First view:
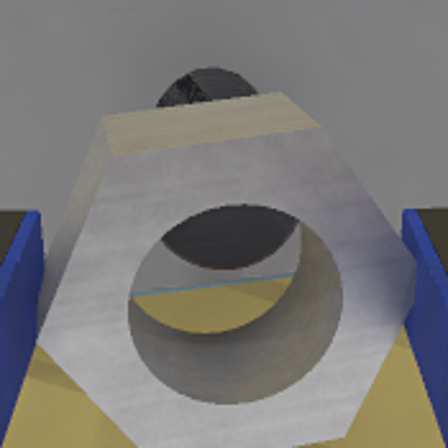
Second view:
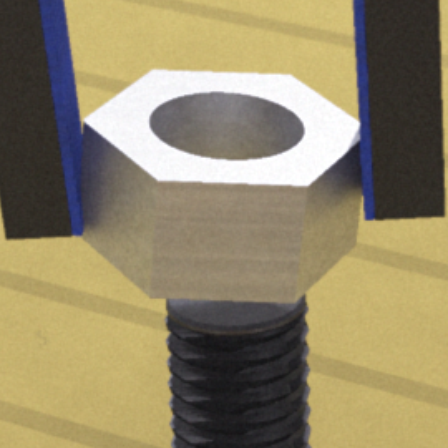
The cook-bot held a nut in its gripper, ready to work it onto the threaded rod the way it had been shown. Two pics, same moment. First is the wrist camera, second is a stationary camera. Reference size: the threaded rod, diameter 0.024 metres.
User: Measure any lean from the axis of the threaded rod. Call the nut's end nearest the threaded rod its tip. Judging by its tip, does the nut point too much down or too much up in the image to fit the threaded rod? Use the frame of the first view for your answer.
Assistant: up

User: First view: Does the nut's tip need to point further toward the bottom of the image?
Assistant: Yes

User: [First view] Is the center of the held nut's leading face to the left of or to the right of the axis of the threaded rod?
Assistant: Left

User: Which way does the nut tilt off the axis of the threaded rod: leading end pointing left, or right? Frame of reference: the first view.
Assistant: Left

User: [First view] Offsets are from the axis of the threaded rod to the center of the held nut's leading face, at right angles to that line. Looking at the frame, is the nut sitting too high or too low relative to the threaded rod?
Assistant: Too low

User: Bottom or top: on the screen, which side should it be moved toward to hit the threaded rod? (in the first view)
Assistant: top
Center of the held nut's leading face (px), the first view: (210, 248)
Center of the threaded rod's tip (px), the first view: (224, 193)
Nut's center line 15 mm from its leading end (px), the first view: (229, 290)
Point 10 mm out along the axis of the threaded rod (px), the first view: (228, 210)
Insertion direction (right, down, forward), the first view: [-0.08, -0.30, 0.95]
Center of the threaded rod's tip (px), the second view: (235, 296)
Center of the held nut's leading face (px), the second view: (216, 241)
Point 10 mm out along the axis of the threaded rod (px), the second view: (233, 240)
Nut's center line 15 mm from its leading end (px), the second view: (224, 156)
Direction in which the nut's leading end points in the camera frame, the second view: [-0.03, 0.82, 0.58]
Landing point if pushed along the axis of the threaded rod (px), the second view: (219, 308)
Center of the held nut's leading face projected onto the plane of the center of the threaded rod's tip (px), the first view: (208, 225)

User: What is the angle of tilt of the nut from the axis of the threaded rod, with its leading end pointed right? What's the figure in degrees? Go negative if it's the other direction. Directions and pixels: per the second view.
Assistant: -6.4

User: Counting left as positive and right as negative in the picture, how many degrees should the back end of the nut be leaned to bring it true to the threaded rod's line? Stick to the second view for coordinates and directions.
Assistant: 6.4°
